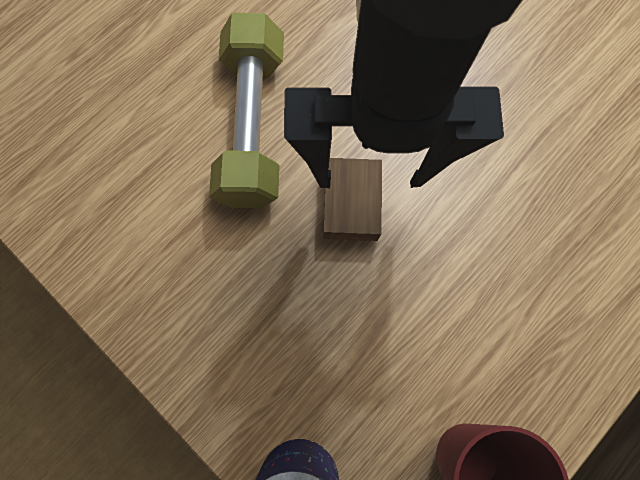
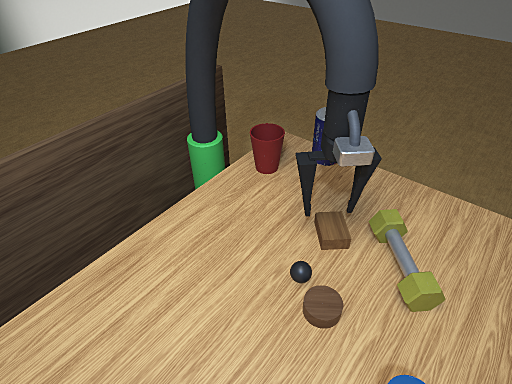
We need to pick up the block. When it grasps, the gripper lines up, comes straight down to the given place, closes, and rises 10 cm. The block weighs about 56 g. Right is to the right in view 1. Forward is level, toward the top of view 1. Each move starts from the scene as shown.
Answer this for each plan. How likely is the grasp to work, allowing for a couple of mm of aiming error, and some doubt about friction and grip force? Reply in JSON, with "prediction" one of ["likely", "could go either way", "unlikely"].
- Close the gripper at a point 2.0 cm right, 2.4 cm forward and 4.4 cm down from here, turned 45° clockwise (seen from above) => {"prediction": "unlikely"}
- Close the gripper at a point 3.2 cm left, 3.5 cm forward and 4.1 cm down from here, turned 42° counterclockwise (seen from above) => {"prediction": "unlikely"}
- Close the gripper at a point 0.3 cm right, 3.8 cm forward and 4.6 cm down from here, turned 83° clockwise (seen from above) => {"prediction": "unlikely"}
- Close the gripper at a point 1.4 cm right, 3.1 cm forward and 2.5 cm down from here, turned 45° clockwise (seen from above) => {"prediction": "unlikely"}
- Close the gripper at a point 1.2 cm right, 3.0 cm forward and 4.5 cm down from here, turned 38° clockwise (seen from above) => {"prediction": "unlikely"}
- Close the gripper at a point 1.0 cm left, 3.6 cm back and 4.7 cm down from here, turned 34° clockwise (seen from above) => {"prediction": "unlikely"}
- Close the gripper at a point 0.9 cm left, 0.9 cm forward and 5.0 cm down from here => {"prediction": "likely"}
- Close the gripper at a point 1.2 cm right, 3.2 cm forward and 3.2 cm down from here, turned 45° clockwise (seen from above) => {"prediction": "unlikely"}
